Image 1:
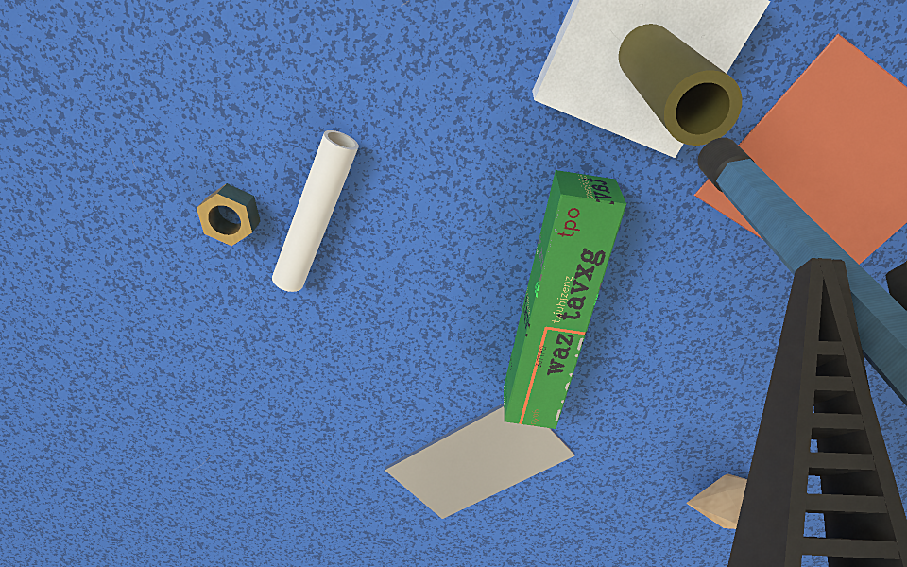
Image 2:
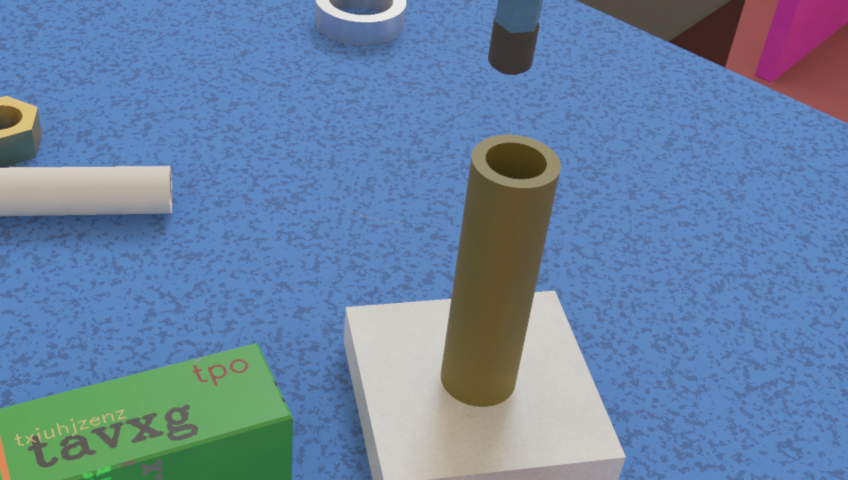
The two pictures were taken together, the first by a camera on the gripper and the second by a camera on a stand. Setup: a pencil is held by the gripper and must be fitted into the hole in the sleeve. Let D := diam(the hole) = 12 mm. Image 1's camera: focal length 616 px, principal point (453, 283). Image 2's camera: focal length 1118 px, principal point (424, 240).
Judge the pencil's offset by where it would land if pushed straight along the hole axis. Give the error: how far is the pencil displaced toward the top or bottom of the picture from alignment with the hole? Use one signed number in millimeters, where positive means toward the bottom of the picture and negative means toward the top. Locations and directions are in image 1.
+3.2 mm
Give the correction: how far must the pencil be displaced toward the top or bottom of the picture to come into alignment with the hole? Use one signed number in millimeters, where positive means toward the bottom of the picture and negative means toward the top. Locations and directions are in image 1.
-3.2 mm
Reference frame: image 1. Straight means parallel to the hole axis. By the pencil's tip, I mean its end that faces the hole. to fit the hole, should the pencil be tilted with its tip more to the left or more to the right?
right
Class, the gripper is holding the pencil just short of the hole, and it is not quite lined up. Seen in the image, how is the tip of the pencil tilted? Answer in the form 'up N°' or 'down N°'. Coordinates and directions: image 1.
up 5.4°
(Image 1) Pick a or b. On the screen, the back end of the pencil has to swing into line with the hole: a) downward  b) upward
b
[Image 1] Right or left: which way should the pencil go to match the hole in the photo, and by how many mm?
Right, 2.7 mm
